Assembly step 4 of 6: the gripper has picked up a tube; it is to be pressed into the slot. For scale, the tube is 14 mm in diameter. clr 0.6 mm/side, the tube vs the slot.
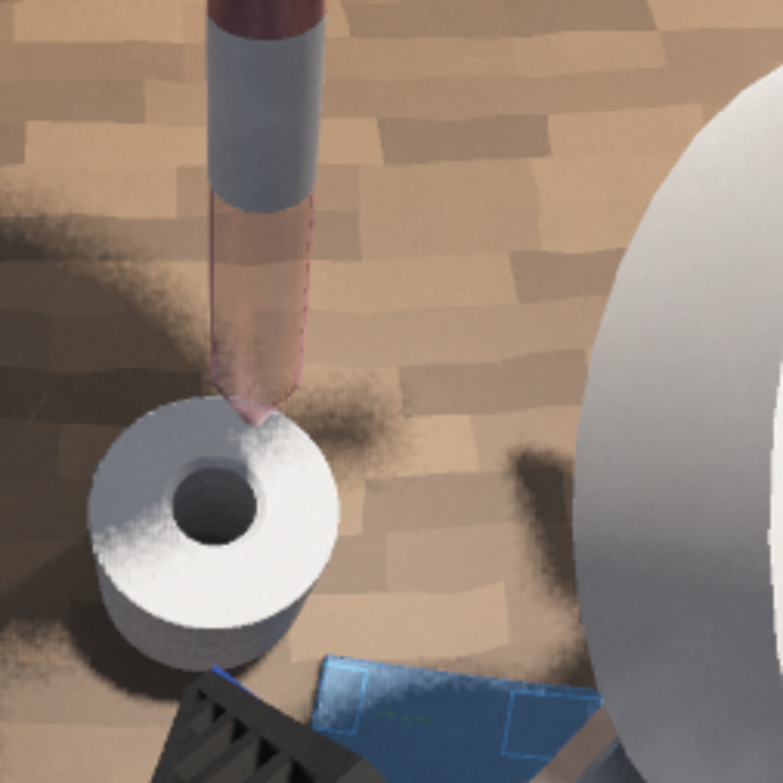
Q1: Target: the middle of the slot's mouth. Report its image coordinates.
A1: (214, 503)
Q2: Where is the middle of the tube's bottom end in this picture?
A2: (254, 417)
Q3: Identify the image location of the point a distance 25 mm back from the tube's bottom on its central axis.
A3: (257, 319)
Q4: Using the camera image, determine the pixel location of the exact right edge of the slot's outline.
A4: (257, 509)
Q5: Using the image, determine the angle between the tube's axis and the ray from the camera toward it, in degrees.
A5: 35
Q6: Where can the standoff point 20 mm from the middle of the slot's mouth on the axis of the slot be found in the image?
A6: (219, 469)
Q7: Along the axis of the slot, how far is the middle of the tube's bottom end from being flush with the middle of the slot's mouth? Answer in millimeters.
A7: 25.9 mm
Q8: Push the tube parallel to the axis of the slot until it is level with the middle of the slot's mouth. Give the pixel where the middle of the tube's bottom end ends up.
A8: (244, 467)
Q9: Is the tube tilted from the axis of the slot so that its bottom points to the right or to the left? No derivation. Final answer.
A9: Right
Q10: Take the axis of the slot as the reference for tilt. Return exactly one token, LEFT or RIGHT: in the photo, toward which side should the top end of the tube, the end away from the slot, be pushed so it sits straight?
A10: RIGHT
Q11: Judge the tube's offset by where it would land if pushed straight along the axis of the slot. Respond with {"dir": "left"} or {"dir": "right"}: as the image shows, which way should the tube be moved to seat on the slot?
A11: {"dir": "left"}
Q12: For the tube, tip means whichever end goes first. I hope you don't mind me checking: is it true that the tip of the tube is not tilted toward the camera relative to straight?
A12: No
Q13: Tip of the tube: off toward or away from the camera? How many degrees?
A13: Toward, 14°
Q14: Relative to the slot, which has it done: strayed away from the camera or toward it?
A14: away
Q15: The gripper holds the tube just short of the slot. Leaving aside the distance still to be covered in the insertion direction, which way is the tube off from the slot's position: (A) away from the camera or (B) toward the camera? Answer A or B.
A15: A
